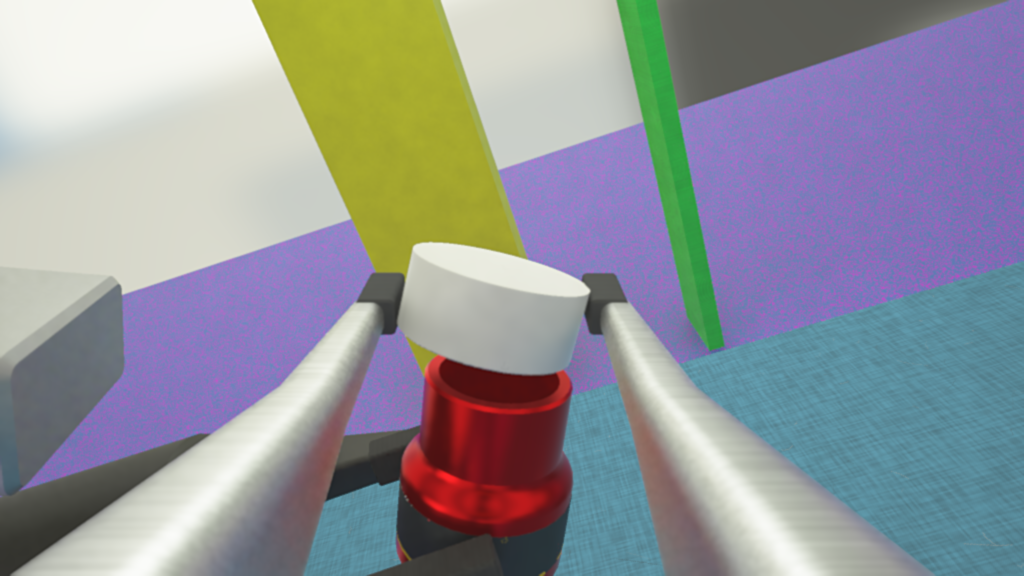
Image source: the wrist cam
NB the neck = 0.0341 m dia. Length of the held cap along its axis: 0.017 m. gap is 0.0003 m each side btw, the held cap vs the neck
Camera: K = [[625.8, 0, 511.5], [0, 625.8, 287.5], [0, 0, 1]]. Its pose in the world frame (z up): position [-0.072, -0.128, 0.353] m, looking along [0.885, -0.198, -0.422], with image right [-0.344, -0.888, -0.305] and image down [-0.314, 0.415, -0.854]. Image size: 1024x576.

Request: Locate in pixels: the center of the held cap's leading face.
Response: (484, 339)
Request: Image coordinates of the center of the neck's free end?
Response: (499, 373)
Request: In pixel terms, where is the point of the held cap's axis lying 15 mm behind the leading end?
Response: (500, 275)
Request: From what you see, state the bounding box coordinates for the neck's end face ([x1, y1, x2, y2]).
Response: [428, 344, 569, 409]
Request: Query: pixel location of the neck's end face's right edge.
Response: (570, 381)
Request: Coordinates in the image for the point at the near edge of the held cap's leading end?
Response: (480, 368)
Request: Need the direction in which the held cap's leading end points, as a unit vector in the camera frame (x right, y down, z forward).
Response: [-0.24, 0.95, 0.20]
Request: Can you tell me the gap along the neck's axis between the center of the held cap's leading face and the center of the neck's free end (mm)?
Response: 8.2 mm
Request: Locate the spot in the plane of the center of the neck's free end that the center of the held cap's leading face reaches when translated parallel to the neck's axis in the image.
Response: (480, 372)
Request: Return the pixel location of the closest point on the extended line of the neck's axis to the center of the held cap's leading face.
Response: (503, 340)
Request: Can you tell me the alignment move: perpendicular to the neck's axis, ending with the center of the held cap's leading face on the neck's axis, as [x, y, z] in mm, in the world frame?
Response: [-1.2, -3.8, -1.8]
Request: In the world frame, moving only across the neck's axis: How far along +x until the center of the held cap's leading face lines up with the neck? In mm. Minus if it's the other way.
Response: -1.2
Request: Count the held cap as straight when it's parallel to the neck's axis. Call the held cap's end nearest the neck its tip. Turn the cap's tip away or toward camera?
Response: away
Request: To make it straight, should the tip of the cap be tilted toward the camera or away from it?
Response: The tip should be tilted 5.8° away from the camera.
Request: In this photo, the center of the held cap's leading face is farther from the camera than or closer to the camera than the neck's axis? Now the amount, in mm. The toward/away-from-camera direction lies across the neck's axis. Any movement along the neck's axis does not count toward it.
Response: closer, 0.4 mm
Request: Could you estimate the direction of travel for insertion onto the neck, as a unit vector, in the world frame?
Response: [0.01, 0.44, -0.90]
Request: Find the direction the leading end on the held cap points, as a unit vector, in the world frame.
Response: [-0.04, 0.57, -0.82]
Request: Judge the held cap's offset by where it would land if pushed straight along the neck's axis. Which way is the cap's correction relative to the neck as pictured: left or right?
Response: Right
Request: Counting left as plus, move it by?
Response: -4.3 mm
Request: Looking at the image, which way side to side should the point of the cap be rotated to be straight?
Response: Right
